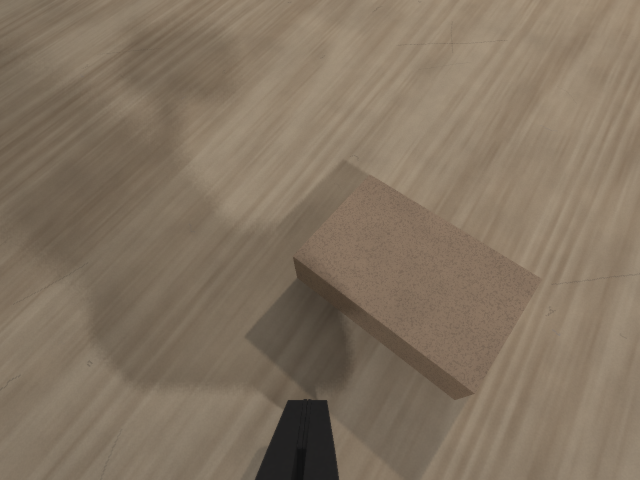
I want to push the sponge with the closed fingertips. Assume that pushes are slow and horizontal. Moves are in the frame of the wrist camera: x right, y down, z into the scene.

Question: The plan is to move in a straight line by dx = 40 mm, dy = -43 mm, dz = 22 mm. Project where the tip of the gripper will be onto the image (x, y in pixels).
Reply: (387, 308)

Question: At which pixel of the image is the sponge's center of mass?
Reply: (409, 278)

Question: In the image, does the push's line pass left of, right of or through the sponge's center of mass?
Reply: Through it

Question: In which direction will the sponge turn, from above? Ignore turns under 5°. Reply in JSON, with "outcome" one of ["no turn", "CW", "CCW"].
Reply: {"outcome": "no turn"}
